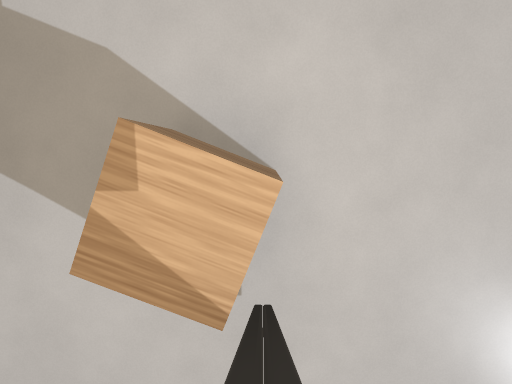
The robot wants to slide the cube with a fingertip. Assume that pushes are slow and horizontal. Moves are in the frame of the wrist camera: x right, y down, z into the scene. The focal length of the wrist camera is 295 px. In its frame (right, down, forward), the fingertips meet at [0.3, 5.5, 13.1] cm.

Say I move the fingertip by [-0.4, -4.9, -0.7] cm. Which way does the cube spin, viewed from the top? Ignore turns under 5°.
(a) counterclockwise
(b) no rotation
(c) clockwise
a

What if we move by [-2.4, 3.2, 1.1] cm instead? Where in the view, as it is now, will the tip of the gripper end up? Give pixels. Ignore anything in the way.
[213, 370]
